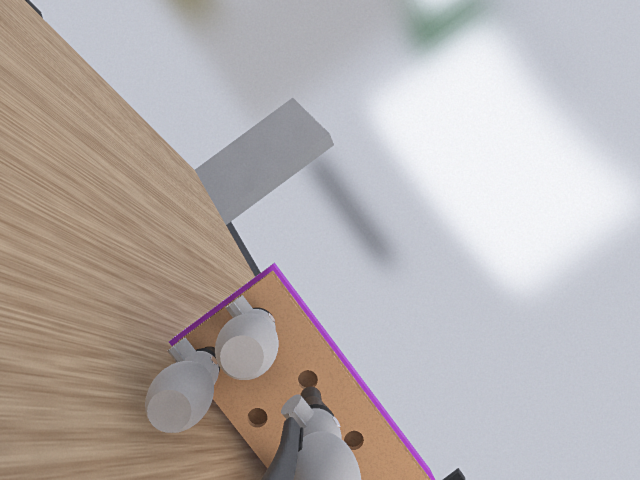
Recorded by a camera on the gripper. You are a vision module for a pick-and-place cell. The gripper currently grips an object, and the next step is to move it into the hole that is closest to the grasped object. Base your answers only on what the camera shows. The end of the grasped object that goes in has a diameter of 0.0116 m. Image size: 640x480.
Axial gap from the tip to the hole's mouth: 25.3 mm
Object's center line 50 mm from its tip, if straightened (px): (312, 452)
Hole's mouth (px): (307, 380)
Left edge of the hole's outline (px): (297, 380)
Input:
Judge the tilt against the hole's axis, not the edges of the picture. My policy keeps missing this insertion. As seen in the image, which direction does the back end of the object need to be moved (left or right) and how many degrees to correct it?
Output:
Left, 3 degrees
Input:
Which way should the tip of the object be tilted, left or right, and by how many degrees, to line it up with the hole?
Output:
Right, 3 degrees
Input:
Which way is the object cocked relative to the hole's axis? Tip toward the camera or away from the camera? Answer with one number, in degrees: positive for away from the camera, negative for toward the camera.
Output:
-3
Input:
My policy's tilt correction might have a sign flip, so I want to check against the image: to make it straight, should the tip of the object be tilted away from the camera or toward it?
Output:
The tip should be tilted away from the camera.
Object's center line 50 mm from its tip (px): (319, 458)
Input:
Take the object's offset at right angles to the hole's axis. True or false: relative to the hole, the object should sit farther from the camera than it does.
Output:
True
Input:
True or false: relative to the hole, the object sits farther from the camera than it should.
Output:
False
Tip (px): (310, 396)
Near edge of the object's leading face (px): (310, 386)
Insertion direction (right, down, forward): [-0.04, -0.04, 1.00]
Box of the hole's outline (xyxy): [297, 370, 317, 389]
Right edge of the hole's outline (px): (317, 379)
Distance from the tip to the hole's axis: 2.2 mm
